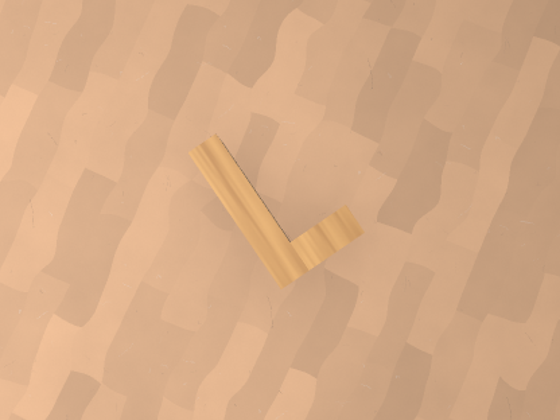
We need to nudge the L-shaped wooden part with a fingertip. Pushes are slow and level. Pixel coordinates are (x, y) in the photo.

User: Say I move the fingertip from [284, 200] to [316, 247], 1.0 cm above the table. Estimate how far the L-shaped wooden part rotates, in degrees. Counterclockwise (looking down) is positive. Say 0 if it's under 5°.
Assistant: -9

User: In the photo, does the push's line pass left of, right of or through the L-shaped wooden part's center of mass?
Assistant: Right of it

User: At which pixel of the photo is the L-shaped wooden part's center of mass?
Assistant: [272, 220]
